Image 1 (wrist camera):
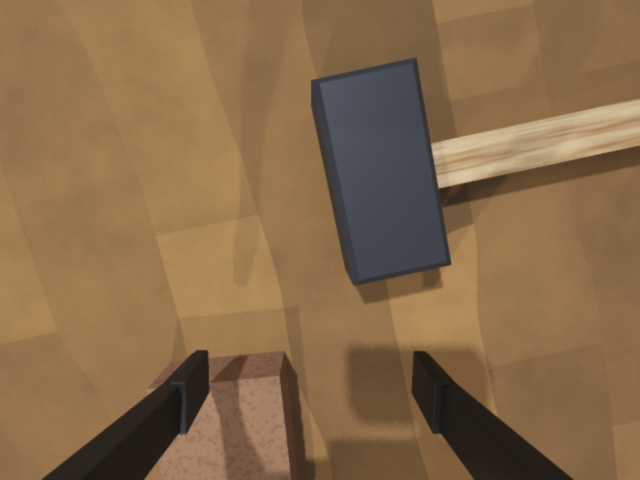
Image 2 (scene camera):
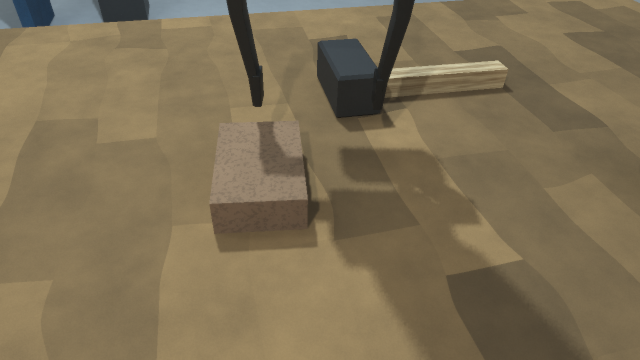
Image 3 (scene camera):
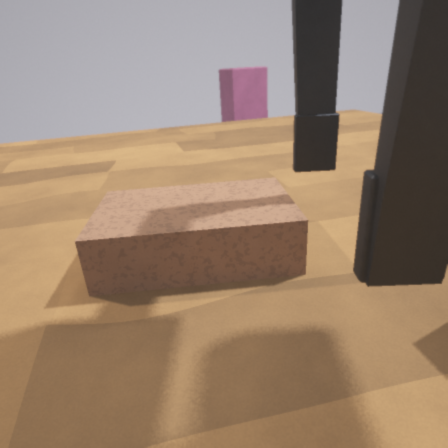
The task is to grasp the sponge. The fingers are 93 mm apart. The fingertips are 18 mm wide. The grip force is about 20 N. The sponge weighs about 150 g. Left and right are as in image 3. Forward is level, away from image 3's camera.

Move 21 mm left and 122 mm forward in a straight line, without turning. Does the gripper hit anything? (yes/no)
no
